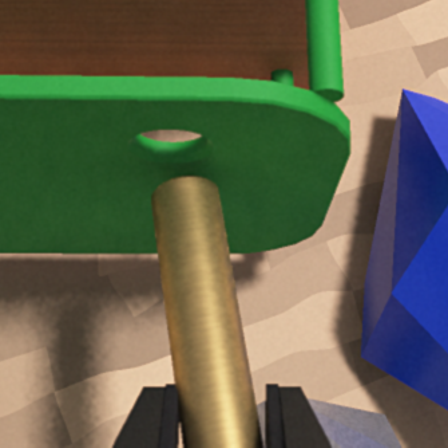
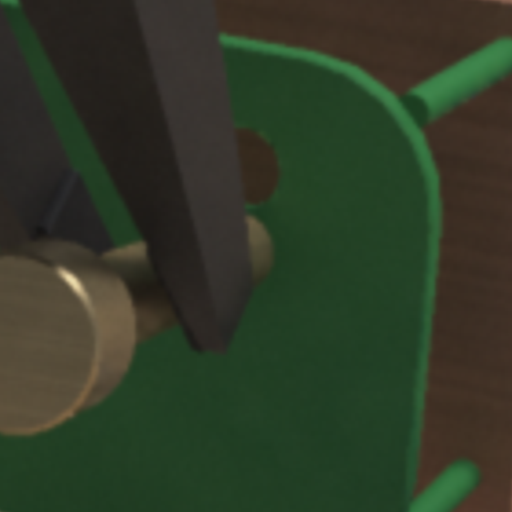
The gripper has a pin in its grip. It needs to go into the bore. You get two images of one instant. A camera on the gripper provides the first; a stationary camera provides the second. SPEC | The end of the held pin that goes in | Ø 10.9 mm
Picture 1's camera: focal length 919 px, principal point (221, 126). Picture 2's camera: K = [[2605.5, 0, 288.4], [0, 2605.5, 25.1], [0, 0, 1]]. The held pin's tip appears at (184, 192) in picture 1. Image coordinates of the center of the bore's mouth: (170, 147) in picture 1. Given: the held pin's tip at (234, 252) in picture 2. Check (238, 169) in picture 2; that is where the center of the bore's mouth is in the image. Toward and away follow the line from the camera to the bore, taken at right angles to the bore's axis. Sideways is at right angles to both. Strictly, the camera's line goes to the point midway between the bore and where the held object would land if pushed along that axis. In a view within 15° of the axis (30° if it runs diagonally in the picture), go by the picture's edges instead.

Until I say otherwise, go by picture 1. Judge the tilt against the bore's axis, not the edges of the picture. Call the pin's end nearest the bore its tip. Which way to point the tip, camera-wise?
Toward the camera.

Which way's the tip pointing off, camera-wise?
Away from the camera.

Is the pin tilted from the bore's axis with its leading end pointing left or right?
Left

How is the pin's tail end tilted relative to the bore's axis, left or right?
Right

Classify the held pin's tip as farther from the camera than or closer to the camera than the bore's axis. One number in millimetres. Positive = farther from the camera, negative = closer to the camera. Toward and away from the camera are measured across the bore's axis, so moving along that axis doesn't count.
+10

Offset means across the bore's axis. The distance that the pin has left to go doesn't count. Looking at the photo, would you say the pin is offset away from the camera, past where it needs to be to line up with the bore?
Yes

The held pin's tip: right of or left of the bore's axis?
Right

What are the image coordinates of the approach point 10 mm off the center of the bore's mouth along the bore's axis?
(169, 210)

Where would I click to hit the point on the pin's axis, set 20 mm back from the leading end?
(201, 307)

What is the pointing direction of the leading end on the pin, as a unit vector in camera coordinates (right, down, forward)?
[-0.15, -0.81, 0.56]

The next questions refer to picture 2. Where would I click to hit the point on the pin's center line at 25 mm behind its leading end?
(179, 274)

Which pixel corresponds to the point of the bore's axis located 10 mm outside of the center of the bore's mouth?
(204, 188)

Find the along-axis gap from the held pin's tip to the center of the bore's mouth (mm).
3

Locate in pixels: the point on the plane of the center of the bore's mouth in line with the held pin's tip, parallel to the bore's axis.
(245, 245)

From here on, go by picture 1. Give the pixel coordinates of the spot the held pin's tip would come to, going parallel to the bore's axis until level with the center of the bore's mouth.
(184, 171)
